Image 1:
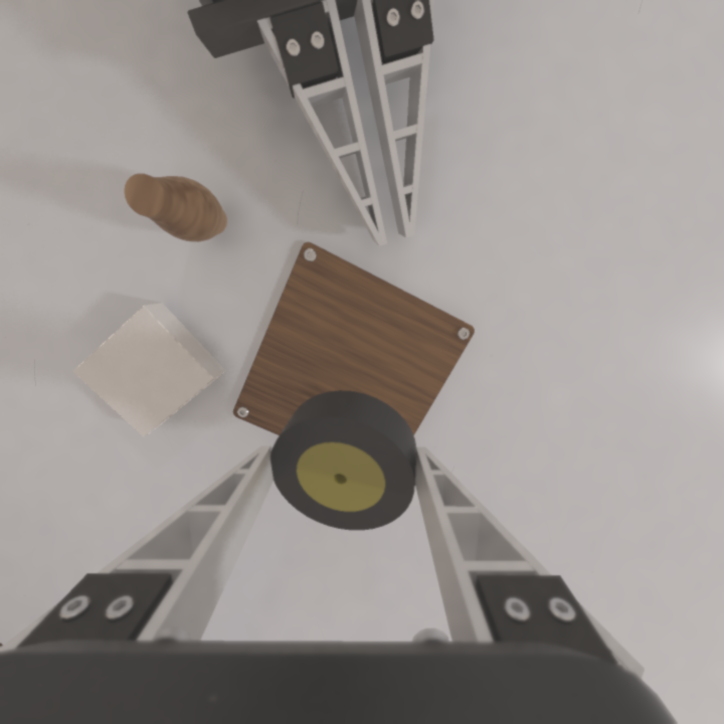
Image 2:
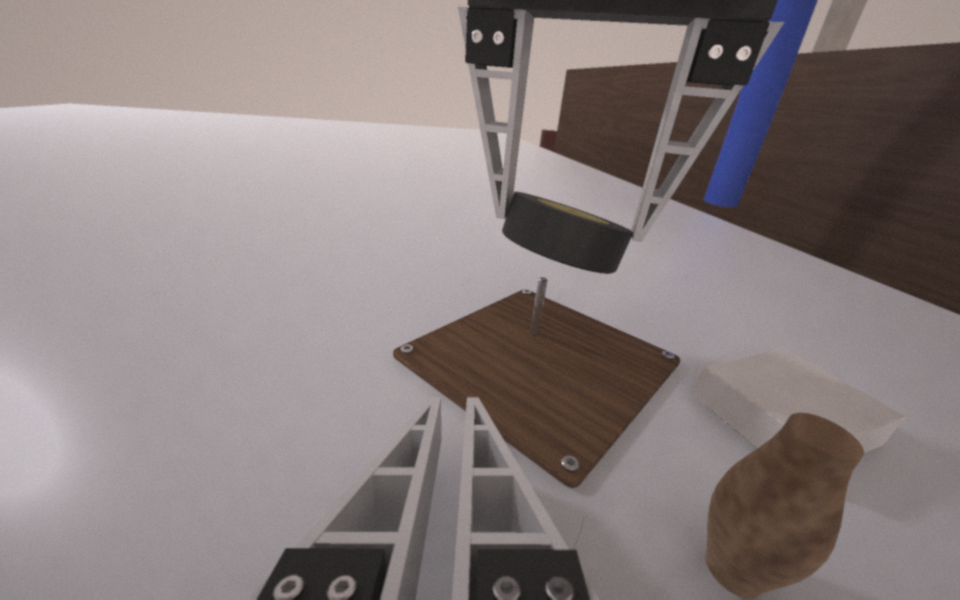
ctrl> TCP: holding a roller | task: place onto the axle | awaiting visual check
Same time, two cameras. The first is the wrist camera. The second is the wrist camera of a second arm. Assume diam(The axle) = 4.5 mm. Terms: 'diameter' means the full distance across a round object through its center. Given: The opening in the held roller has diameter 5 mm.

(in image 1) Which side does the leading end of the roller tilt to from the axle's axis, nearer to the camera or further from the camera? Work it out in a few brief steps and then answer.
Leading end at [350, 446]
10 mm back along its center line: [345, 463]
If it were straight, that would be at [349, 459]
The difference has a component of 4.3 px further from the camera
At about 2.29 px/mm, that's 4.3 / 2.29 = 1.9 mm
Its back end leans asin(1.9 / 10) = 11° that way, so its leading end points nearer to the camera
So: Nearer
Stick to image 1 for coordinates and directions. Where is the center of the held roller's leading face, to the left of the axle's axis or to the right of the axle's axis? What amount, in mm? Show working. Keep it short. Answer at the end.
Leading end at [350, 446], axle at [361, 427]
Gap along the axis ≈ 14.4 mm
Pushed straight on, it lands at [352, 430]
Its miss has a component of 9.3 px to the left
Scale that way ≈ 2.19 px/mm
Offset = 9.3 / 2.19 = 4.2 mm
So: Left, 4.2 mm
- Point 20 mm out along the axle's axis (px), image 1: [361, 449]
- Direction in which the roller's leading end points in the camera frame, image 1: [0.17, -0.43, 0.88]
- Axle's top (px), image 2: [543, 278]
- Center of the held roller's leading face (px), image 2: [557, 250]
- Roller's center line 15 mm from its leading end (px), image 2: [570, 218]
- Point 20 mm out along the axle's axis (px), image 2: [549, 238]
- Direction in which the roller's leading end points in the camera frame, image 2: [-0.30, 0.89, 0.34]
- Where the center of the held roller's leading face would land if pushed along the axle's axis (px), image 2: [552, 279]
